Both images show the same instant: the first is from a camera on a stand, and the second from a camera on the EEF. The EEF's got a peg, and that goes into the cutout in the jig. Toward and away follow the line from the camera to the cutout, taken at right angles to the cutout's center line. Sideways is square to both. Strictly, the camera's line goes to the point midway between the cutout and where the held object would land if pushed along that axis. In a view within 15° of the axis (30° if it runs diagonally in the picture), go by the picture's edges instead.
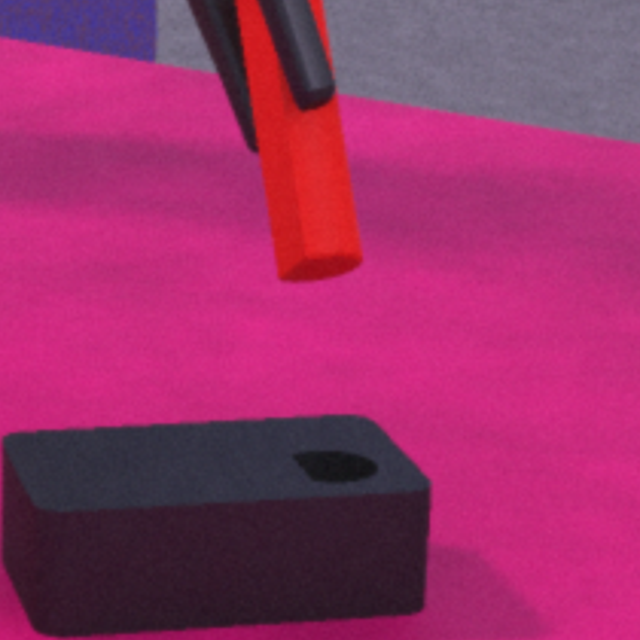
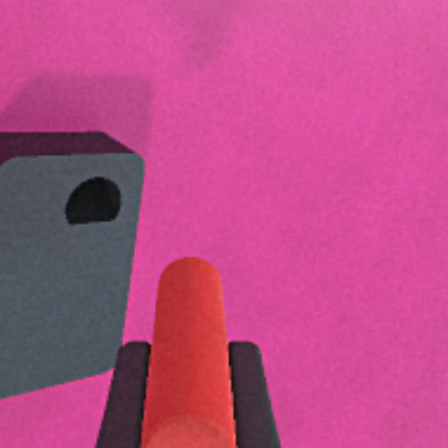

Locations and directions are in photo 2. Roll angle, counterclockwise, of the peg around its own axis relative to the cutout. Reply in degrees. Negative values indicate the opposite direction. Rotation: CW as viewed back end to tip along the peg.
+8
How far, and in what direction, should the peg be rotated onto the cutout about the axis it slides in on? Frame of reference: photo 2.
8 degrees clockwise
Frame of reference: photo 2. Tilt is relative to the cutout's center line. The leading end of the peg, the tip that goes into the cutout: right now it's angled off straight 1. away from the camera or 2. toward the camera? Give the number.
1
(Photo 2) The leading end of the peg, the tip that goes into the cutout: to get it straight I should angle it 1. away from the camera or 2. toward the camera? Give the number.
2
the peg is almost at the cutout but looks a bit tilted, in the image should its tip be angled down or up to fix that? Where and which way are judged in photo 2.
its tip should be angled down.
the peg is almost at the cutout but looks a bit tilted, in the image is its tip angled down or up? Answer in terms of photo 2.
its tip is angled up.
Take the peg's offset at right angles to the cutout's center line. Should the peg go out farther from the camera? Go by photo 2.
No
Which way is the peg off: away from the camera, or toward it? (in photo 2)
away
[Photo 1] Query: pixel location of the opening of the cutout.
x=329, y=466
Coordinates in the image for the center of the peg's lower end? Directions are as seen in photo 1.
x=317, y=269
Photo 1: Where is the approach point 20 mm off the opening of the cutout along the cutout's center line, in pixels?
x=334, y=352
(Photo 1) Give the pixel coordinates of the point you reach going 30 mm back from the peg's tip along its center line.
x=290, y=93
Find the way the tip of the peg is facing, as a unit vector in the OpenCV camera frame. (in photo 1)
[0.12, 0.97, -0.20]
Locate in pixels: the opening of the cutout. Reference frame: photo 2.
x=94, y=205
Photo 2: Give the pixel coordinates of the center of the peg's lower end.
x=190, y=285
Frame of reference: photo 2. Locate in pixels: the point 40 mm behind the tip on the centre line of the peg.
x=188, y=405
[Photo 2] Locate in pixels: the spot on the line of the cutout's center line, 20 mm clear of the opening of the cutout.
x=127, y=235
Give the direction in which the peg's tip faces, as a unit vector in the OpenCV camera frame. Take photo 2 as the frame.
[-0.03, -0.20, 0.98]
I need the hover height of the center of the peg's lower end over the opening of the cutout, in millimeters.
36.8 mm
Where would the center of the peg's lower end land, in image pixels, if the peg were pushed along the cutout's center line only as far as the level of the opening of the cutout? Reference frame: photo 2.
x=121, y=224
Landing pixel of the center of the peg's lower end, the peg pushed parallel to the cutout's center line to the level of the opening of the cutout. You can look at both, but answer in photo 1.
x=308, y=486
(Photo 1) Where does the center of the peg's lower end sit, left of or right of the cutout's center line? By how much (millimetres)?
Left, 3.4 mm
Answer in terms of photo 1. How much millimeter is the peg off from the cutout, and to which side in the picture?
3.4 mm to the left
